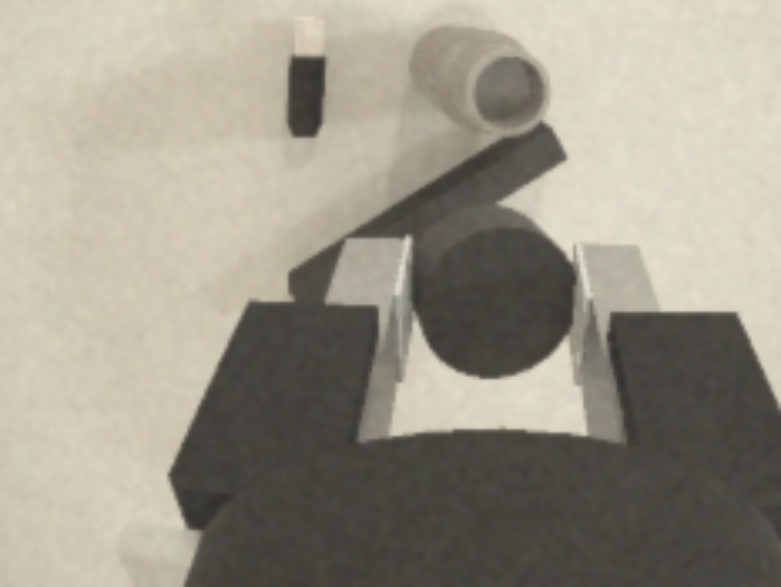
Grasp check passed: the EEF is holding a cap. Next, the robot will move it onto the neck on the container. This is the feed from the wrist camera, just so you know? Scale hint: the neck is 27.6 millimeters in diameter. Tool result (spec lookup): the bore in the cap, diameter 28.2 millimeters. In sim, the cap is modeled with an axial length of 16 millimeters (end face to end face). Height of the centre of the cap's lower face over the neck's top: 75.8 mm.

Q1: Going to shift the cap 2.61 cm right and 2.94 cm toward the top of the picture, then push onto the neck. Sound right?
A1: Yes. It's already straight, so go ahead.
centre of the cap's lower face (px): (482, 276)
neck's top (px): (509, 93)
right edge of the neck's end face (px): (550, 92)
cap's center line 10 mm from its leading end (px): (493, 294)
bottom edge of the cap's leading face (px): (481, 344)
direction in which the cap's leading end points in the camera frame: [-0.19, -0.32, 0.93]
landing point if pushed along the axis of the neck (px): (426, 189)
